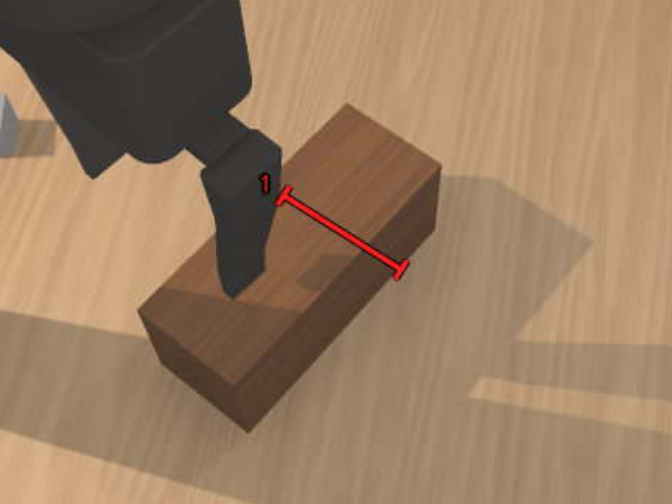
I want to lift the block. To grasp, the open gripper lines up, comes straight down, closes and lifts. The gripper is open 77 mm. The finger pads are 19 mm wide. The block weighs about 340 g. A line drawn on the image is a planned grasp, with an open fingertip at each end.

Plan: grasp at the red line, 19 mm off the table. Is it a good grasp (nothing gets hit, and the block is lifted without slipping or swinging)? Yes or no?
Yes
